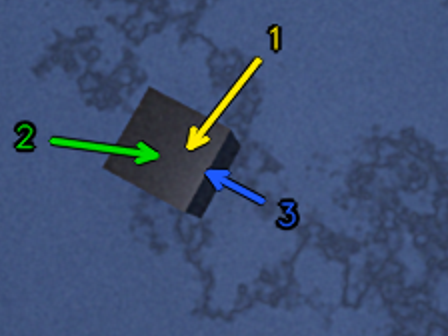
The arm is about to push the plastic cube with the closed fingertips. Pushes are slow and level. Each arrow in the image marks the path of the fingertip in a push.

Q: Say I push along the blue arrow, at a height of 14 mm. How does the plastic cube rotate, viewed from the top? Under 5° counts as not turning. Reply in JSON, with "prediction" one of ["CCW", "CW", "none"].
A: {"prediction": "none"}

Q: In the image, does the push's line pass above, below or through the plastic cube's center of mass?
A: Through it

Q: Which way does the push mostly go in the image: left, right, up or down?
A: left
